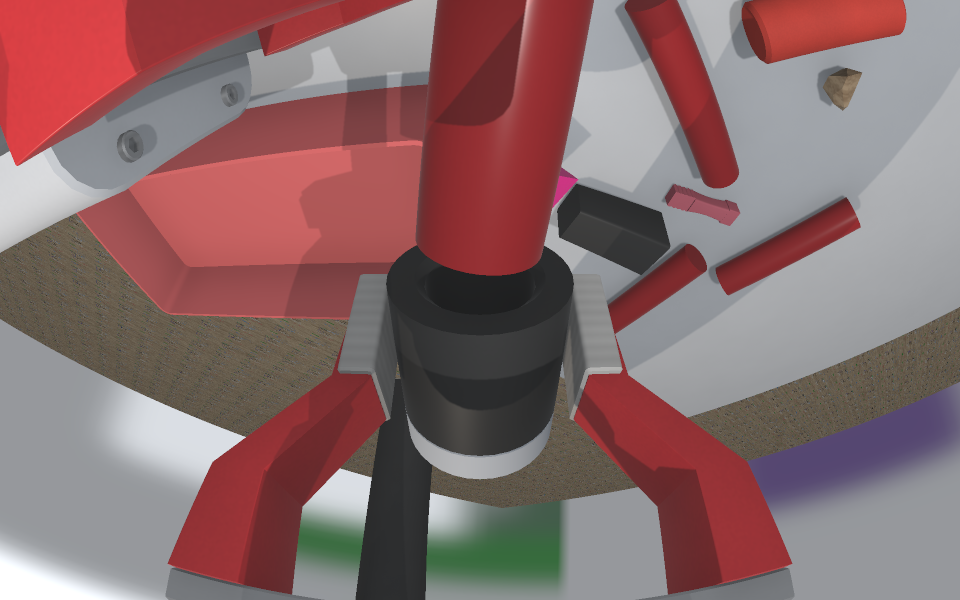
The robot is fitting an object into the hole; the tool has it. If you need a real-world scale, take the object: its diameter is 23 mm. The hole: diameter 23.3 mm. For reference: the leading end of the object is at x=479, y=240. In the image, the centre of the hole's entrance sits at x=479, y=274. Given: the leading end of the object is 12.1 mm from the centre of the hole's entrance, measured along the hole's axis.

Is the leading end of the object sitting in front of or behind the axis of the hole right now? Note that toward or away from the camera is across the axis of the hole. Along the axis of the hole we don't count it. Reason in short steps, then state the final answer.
Tip at x=479, y=240, hole at x=479, y=274
Gap along the axis ≈ 12.1 mm
Pushed straight in, it lands at x=479, y=295
Its miss has a component of 21.2 px toward the viewer
Scale that way ≈ 2.79 px/mm
Offset = 21.2 / 2.79 = 7.6 mm
Answer: In front

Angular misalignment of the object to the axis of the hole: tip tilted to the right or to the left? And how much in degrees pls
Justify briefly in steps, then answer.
Tip at x=479, y=240
30 mm back along its center line: x=504, y=73
If it were straight, that would be at x=479, y=71
The difference has a component of 25.1 px to the right
At about 6.52 px/mm, that's 25.1 / 6.52 = 3.8 mm
Its rear end leans asin(3.8 / 30) = 7° that way, so its tip points to the left
Answer: Left, 7°

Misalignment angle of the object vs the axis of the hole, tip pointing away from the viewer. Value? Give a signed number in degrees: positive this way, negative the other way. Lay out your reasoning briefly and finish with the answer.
Tip at x=479, y=240
30 mm back along its center line: x=504, y=73
If it were straight, that would be at x=479, y=71
The difference has a component of 0.3 px away from the viewer
At about 0.83 px/mm, that's 0.3 / 0.83 = 0.4 mm
Its rear end leans asin(0.4 / 30) = 1° that way, so its tip points toward the viewer
Answer: -1

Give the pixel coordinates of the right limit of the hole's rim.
x=535, y=274

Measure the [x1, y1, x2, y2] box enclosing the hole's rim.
[424, 247, 535, 307]

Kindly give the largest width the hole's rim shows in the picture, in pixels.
112 px

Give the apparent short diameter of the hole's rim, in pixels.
61 px

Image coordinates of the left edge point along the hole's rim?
x=424, y=274

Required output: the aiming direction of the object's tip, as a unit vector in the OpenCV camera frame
[-0.13, 0.81, 0.57]
